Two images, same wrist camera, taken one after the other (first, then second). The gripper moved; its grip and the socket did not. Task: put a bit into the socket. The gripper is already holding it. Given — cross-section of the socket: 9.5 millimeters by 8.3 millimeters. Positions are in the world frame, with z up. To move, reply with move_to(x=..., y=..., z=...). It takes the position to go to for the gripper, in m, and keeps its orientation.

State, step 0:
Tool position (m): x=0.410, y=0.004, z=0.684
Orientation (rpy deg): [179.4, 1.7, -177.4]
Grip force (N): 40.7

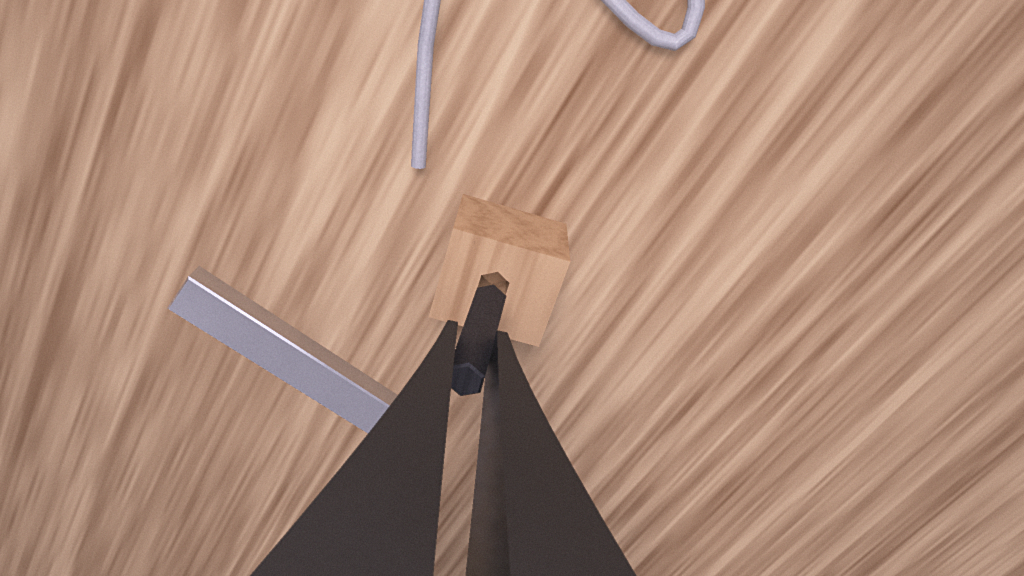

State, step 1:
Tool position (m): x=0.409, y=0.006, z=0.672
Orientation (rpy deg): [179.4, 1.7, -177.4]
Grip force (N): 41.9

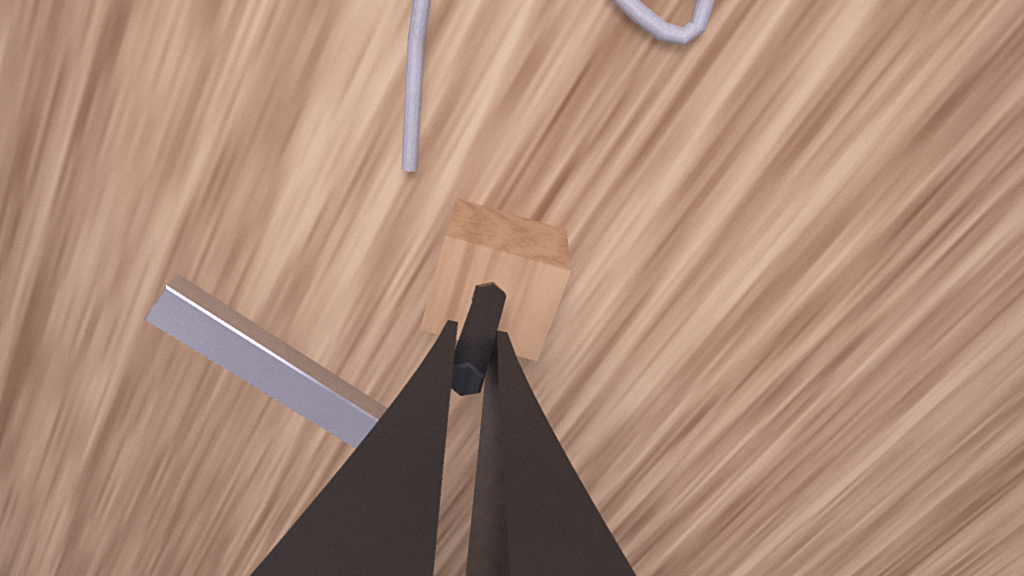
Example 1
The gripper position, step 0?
x=0.410, y=0.004, z=0.684
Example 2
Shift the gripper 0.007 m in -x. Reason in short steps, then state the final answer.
Now at x=0.409, y=0.006, z=0.672
Move by x=-0.007, y=0.000, z=0.000
x: 0.409 - 0.007 = 0.402
y: 0.006 + 0.000 = 0.006
z: 0.672 + 0.000 = 0.672
Final answer: move_to(x=0.402, y=0.006, z=0.672)
